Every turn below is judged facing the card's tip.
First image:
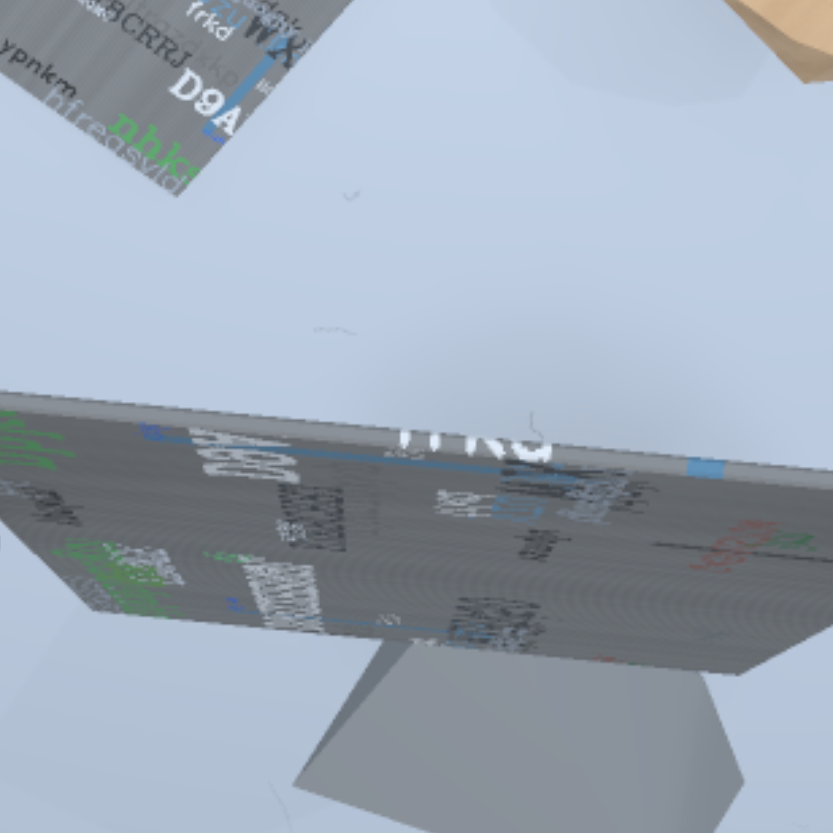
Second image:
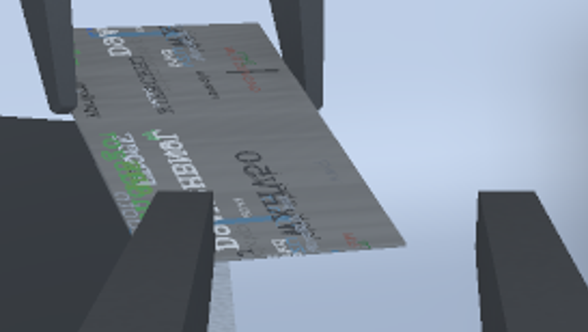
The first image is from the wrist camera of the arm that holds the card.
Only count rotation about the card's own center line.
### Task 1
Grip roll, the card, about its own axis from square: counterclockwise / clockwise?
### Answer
counterclockwise
